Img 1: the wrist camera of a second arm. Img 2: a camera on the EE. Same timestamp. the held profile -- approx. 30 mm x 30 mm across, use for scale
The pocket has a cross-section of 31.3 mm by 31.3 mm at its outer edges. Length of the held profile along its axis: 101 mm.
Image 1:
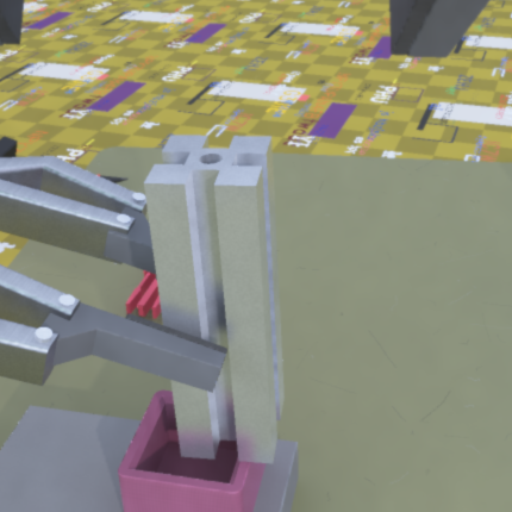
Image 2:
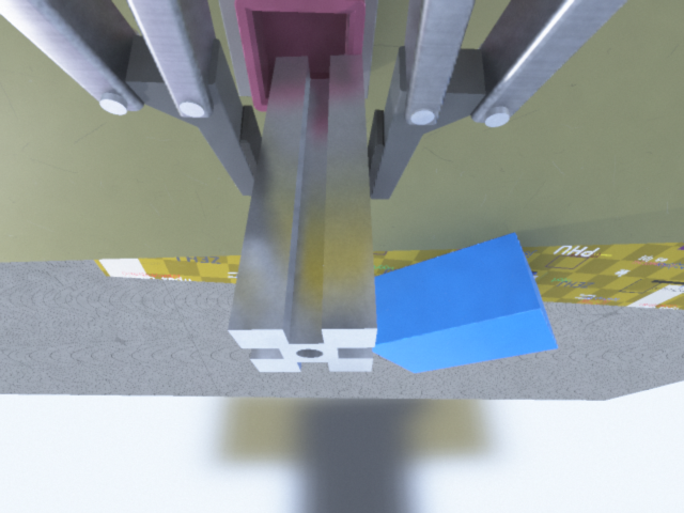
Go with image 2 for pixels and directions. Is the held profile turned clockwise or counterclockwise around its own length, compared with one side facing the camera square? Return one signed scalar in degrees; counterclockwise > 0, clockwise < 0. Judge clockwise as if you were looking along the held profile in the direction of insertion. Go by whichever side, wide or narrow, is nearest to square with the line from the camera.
7
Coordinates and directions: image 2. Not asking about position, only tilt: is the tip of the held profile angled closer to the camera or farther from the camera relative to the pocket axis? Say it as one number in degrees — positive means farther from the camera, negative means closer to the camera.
1
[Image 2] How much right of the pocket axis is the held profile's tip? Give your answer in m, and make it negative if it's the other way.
0.0072
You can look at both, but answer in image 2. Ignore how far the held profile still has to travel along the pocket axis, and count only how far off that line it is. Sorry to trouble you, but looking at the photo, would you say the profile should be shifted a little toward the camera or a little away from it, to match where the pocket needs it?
toward
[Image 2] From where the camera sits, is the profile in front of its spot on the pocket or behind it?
behind
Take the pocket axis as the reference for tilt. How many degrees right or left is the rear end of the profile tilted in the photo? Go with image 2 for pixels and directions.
2° left.
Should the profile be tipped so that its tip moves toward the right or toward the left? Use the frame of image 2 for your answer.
Its tip should move toward the left.
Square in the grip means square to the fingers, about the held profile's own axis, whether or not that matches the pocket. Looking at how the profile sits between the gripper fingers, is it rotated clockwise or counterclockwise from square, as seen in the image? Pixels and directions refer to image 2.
Counterclockwise
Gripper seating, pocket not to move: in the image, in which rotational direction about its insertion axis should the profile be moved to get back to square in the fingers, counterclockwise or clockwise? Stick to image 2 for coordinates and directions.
Clockwise
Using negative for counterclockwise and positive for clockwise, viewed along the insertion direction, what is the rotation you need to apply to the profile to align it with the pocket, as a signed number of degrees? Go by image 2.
+4°
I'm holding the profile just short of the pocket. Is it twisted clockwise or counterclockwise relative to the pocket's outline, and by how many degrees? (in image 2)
Counterclockwise, 4 degrees.
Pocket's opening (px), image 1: (195,436)
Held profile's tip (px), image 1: (234,425)
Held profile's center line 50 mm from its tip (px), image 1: (224,306)
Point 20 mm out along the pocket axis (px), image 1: (191,390)
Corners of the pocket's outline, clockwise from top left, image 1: (165,399), (251,410), (229,479), (134,465)
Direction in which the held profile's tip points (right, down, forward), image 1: [0.05, 0.88, 0.48]
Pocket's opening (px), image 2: (303,63)
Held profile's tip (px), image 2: (322,95)
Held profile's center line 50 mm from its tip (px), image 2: (317,192)
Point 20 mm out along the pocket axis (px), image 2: (301,98)
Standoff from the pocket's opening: 0.0008 m
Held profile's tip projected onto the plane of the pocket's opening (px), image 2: (322,94)
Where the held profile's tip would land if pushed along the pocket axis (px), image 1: (234,427)
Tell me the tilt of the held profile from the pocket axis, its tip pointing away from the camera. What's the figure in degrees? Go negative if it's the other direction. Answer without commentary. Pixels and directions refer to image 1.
1
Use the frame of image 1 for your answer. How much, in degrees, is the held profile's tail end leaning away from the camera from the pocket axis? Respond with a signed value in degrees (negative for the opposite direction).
-1
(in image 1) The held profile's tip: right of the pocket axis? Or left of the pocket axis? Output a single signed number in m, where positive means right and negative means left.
0.0134
